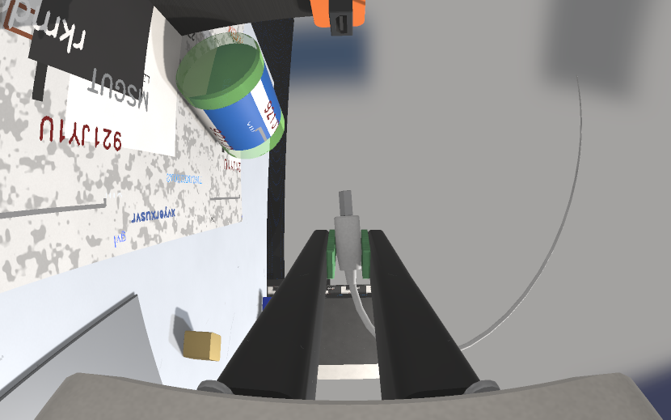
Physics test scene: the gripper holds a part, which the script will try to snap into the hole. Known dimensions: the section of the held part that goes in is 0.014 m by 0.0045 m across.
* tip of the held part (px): (344, 192)
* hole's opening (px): (341, 24)
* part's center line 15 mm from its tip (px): (347, 232)
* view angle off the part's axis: 84°
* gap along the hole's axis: 7.32 cm
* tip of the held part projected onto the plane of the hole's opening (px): (341, 24)
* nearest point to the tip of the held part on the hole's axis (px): (344, 192)
